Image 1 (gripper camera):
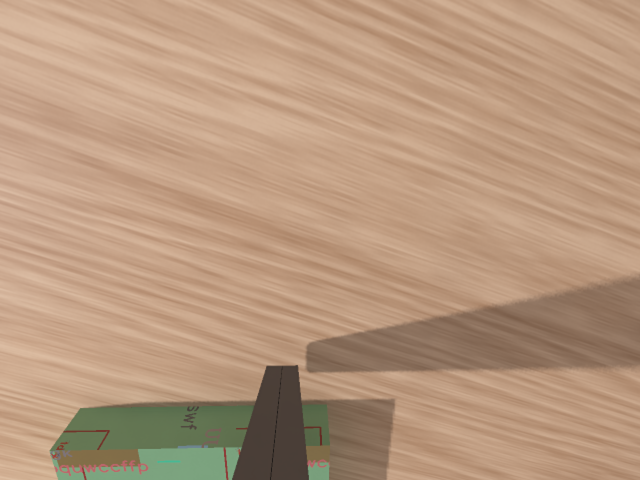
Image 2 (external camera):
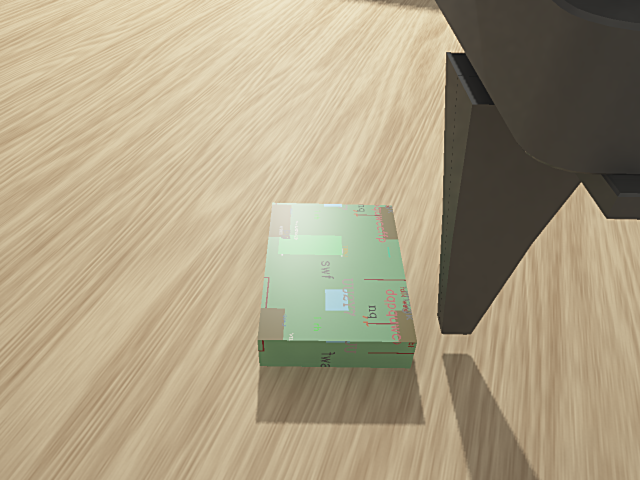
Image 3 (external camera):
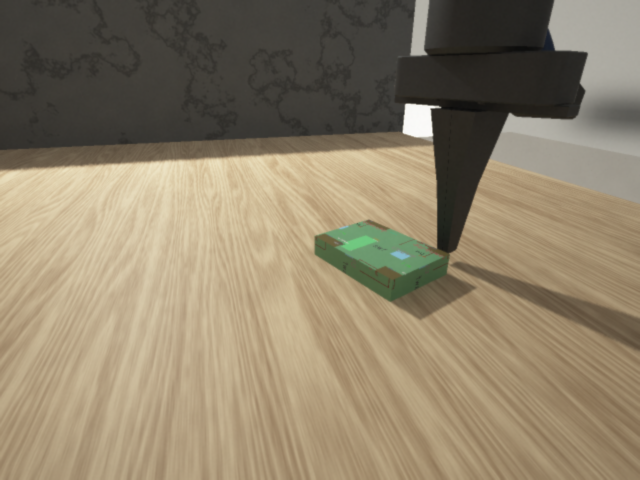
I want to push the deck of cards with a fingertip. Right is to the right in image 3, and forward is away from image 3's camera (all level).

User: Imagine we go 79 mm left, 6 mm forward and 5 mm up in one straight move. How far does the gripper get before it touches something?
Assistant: About 16 mm
